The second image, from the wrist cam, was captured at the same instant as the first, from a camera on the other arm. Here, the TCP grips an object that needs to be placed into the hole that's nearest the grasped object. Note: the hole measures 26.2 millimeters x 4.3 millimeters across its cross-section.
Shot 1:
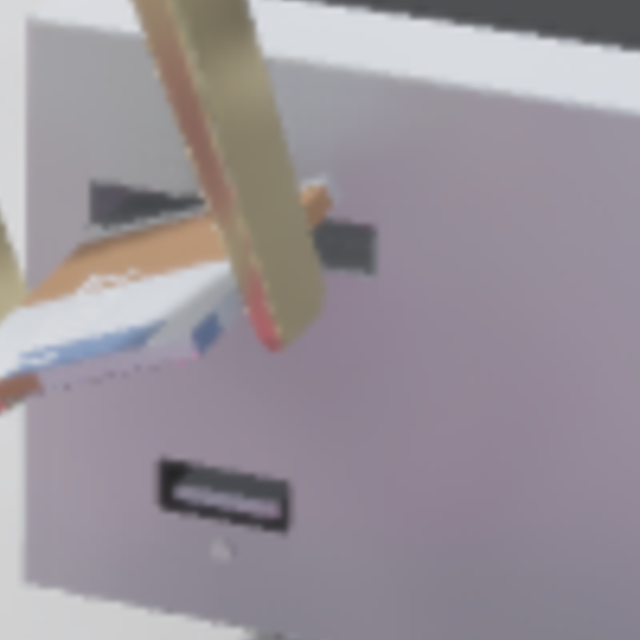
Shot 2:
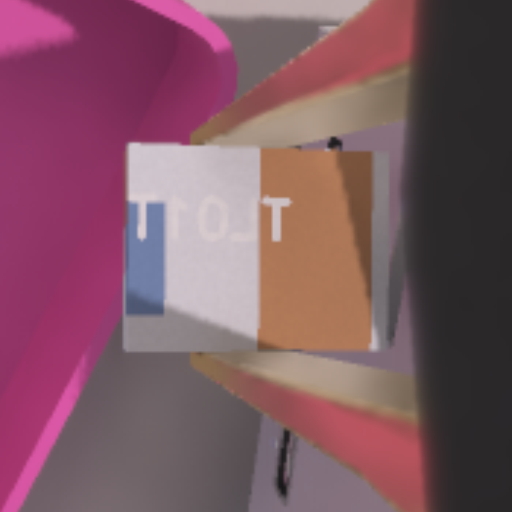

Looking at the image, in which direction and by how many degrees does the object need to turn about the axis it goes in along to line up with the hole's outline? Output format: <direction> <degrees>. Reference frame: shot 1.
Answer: clockwise 23
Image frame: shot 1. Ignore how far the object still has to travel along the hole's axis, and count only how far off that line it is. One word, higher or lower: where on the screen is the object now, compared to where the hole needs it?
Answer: higher
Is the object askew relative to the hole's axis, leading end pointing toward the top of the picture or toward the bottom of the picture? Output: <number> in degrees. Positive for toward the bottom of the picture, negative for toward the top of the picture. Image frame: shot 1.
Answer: -4
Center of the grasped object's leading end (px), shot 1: [215, 214]
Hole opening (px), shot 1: [230, 228]
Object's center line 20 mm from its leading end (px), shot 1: [124, 311]
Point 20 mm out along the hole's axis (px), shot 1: [138, 310]
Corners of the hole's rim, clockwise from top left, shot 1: [91, 181], [375, 229], [373, 276], [90, 228]
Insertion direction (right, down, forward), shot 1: [0.33, -0.29, 0.90]
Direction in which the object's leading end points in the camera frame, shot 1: [0.32, -0.35, 0.88]
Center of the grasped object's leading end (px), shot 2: [386, 251]
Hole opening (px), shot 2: [402, 244]
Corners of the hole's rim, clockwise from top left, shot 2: [413, 139], [428, 149], [391, 346], [378, 331]
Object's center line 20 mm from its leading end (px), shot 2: [226, 248]
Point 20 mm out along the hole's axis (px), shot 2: [250, 244]
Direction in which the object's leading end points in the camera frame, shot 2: [0.97, 0.01, 0.25]
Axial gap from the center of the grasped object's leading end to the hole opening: 3 mm
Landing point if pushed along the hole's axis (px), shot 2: [410, 251]
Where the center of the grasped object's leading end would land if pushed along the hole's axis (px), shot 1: [230, 201]
